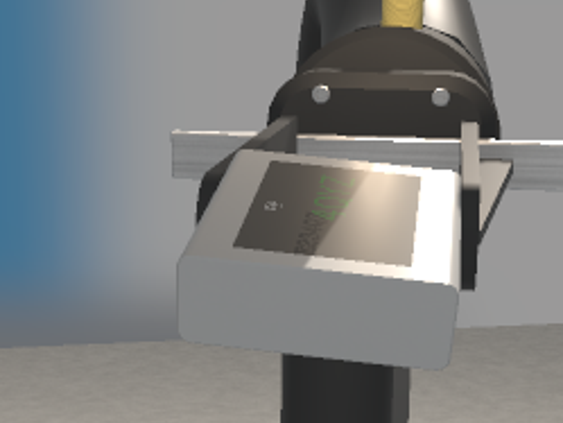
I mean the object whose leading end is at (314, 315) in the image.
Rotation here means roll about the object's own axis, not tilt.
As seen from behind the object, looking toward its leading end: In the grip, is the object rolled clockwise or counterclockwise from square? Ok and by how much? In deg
counterclockwise, 5°

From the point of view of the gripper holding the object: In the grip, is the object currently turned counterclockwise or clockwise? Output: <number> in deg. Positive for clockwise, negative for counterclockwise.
-5

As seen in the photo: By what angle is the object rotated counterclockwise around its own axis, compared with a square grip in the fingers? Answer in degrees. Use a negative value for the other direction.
-5

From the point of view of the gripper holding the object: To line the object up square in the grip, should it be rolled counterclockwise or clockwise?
clockwise
